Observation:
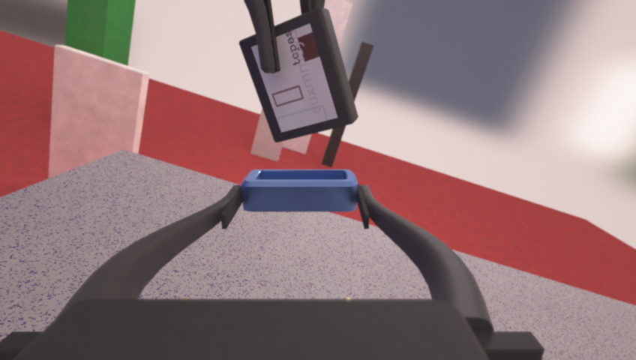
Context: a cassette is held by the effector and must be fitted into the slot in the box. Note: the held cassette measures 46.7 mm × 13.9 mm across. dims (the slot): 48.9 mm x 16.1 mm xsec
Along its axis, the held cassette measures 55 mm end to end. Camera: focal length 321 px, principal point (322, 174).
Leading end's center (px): (315, 131)
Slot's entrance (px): (302, 174)
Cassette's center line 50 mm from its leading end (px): (285, 35)
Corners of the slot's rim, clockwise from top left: (260, 170), (345, 170), (347, 179), (254, 179)
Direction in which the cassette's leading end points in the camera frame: [0.30, 0.91, 0.28]
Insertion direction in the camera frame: [0.00, 0.95, 0.30]
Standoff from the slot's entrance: 23.5 mm
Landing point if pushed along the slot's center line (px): (316, 172)
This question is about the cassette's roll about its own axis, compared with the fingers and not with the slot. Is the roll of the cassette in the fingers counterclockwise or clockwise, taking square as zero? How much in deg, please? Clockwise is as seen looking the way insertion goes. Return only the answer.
Counterclockwise, 29°
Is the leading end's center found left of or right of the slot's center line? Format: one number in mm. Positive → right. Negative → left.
7.7
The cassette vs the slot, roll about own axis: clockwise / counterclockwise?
Clockwise
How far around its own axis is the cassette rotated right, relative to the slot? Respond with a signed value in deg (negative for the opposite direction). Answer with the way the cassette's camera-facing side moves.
-19
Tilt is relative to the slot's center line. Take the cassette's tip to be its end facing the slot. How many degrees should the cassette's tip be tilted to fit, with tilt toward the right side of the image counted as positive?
-17°
